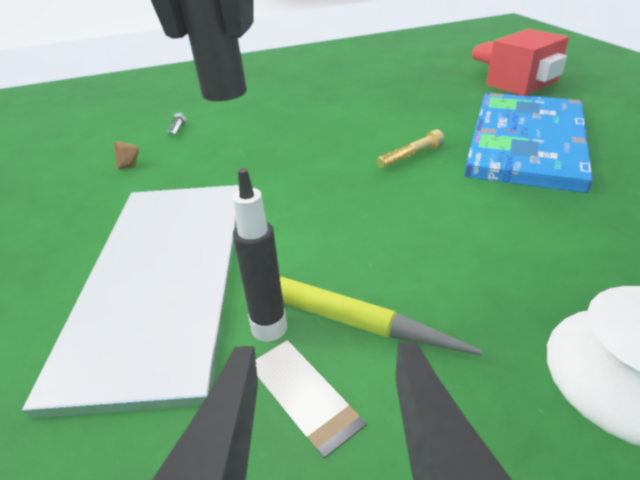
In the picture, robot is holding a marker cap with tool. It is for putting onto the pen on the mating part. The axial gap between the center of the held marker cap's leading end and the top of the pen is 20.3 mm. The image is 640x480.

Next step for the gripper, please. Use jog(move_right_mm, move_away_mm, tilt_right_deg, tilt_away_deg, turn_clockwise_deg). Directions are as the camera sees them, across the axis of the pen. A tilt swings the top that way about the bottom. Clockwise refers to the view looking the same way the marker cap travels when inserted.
jog(1.5, -19.3, 1, -1, 0)
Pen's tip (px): (242, 170)
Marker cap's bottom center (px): (224, 93)
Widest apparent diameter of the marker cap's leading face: 45 px
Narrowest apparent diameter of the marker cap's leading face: 15 px
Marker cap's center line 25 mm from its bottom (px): (209, 15)
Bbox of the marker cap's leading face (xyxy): [202, 85, 247, 101]
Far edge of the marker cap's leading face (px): (223, 86)
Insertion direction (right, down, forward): [0.05, 0.79, 0.61]
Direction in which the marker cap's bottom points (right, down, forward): [0.07, 0.79, 0.60]
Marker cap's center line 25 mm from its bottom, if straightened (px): (211, 15)
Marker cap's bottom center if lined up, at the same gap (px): (232, 113)
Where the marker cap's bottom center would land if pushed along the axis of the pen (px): (234, 146)
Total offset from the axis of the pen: 19.4 mm
